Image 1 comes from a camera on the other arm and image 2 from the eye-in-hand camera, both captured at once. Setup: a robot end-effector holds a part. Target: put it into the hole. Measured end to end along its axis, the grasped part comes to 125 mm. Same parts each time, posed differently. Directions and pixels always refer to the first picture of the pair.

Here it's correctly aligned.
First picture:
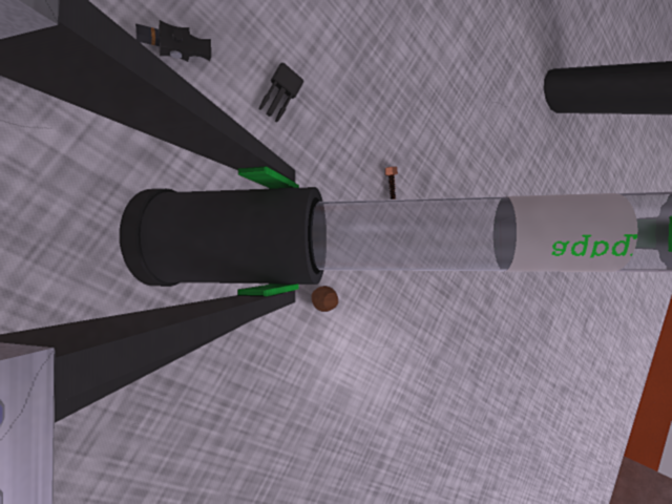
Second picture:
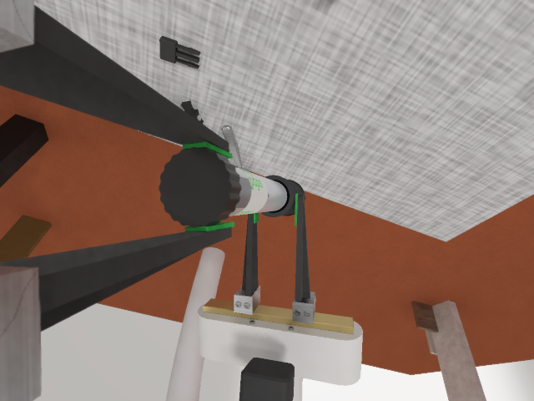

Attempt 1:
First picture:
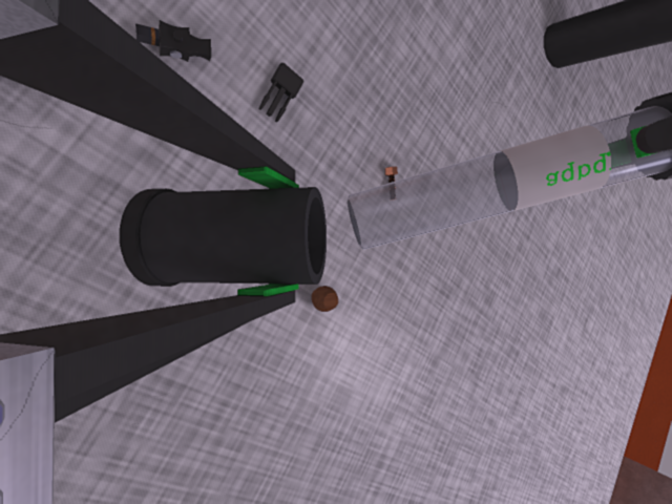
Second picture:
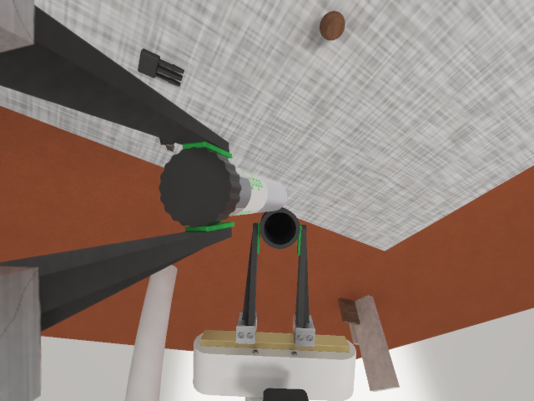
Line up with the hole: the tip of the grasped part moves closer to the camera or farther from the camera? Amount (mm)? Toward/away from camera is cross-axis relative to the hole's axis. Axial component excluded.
Closer, 27.3 mm
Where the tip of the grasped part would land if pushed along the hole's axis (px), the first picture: (331, 223)
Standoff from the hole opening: 10.2 mm

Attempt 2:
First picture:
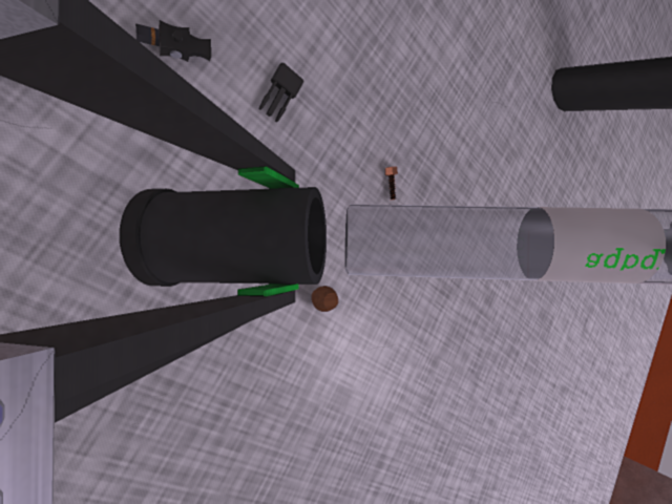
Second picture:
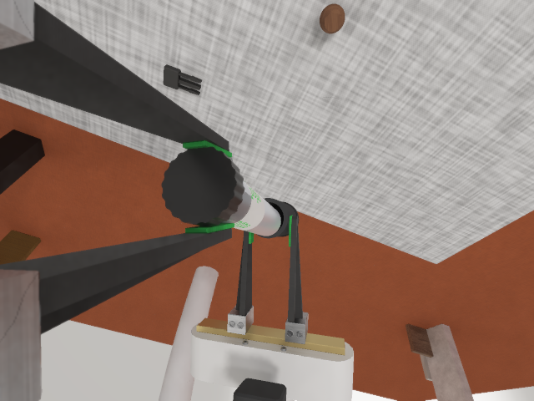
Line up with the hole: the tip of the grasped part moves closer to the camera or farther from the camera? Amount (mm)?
Farther, 2.8 mm
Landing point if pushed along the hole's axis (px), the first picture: (315, 239)
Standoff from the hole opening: 10.8 mm

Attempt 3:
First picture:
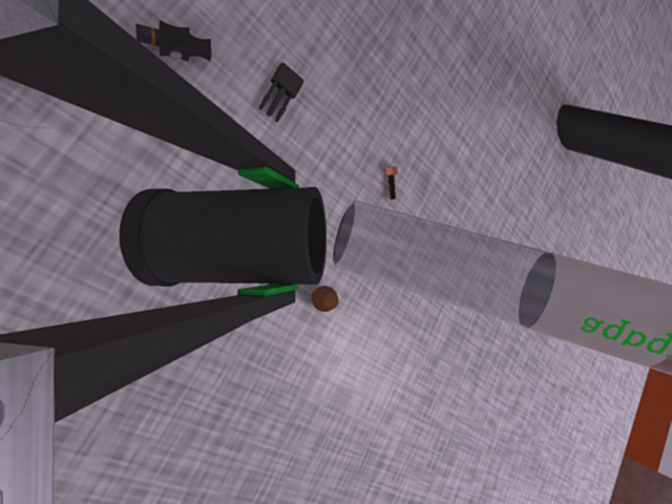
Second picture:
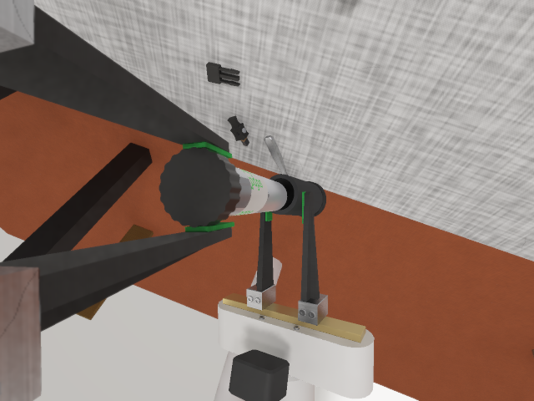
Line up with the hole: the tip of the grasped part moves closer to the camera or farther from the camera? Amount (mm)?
Farther, 2.6 mm
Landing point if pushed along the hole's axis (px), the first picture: (315, 234)
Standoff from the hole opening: 10.1 mm

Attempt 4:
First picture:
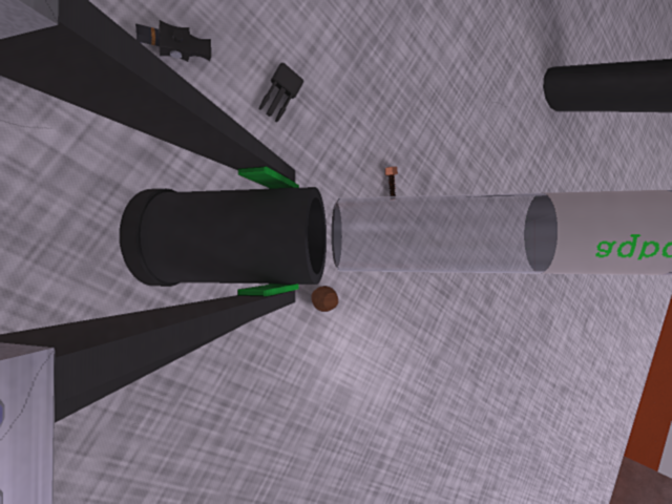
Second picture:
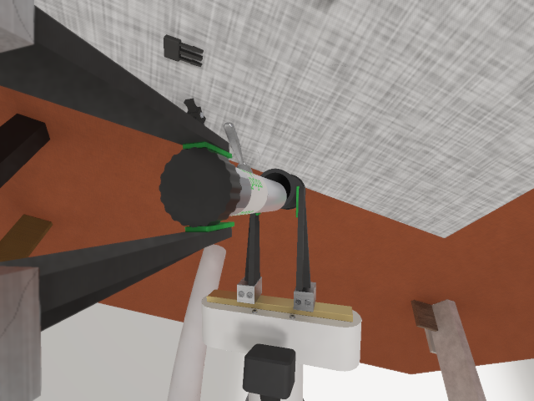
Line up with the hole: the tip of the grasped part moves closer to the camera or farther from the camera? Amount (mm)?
Farther, 6.5 mm
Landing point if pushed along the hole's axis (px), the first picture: (313, 235)
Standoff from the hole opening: 8.2 mm
